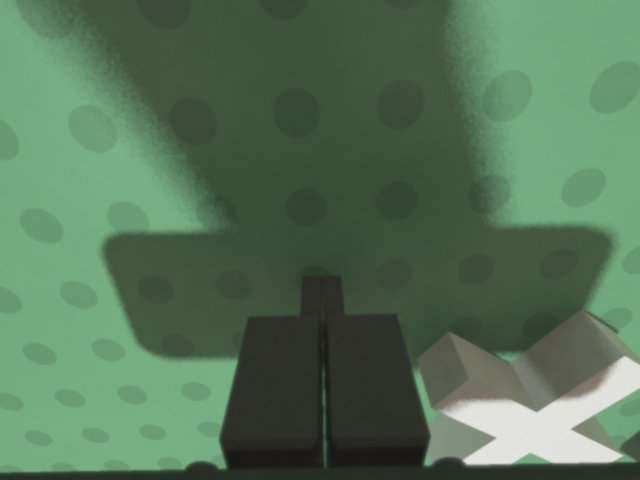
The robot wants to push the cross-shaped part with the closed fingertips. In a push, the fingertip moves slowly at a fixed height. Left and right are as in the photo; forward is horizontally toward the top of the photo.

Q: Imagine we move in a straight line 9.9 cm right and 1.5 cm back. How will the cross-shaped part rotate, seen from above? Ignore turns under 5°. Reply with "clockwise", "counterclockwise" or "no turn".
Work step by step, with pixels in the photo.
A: The push goes from (322, 304) to (627, 337).
In the photo, it goes mostly right.
The center of mass is at (519, 407). Projected to the push's height, it's at (515, 400).
The push's line passes above the center of mass.
Pushing right, above the center of mass, turns it clockwise.
Answer: clockwise
